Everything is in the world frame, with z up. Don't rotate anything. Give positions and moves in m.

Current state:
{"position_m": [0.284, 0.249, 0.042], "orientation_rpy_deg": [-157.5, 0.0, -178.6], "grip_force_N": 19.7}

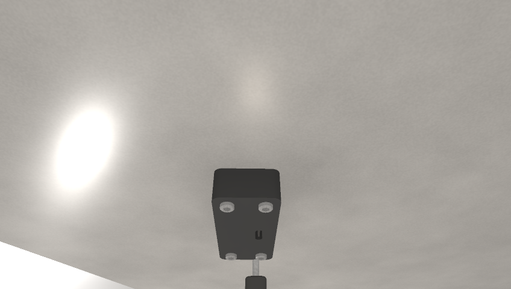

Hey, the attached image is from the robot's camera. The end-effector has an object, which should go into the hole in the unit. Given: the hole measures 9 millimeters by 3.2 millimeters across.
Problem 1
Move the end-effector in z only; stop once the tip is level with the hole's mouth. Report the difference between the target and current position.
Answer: [0.000, 0.000, -0.012]
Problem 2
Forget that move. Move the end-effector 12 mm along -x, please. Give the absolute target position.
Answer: [0.272, 0.249, 0.042]
